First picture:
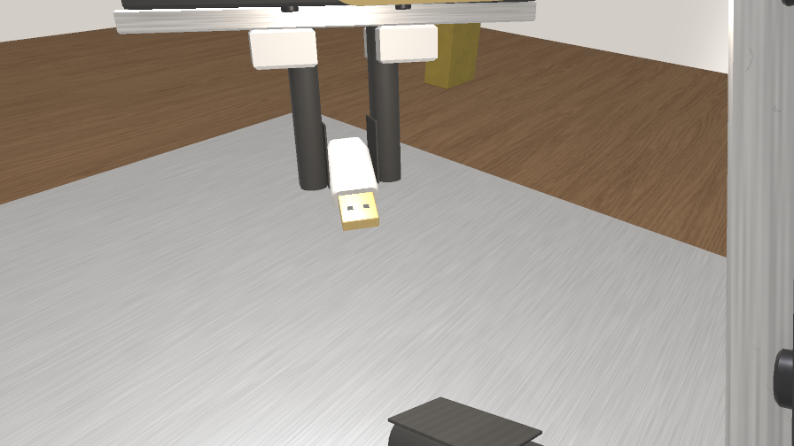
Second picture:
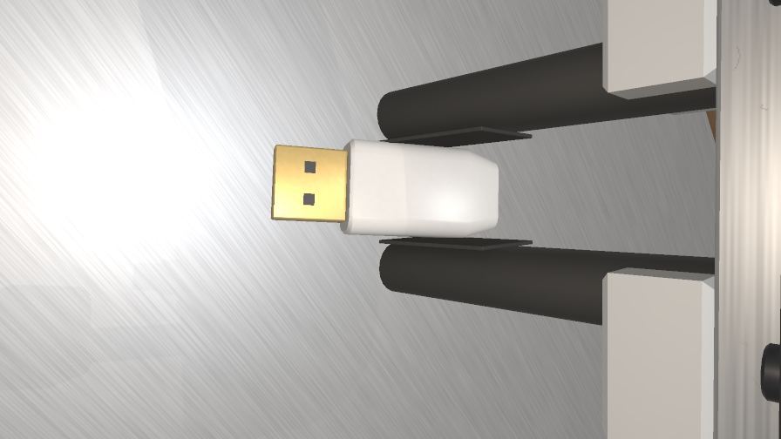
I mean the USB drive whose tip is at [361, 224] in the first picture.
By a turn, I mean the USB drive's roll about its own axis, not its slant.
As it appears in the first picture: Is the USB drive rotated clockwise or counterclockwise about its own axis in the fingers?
counterclockwise
